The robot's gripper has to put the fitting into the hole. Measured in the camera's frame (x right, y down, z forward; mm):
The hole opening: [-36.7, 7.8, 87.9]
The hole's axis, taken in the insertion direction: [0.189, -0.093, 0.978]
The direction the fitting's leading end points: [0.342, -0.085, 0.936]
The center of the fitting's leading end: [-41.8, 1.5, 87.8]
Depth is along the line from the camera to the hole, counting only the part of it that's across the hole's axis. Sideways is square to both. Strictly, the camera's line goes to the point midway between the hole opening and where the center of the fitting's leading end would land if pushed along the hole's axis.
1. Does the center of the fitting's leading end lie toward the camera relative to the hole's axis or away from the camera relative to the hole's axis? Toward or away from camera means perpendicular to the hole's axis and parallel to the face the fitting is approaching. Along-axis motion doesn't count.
away
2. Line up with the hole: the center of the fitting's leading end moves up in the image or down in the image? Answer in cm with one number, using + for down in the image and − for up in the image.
0.7
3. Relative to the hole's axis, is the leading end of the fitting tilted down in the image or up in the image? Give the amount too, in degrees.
down, 2°
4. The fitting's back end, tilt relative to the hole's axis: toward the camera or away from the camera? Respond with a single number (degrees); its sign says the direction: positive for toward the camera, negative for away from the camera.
-9
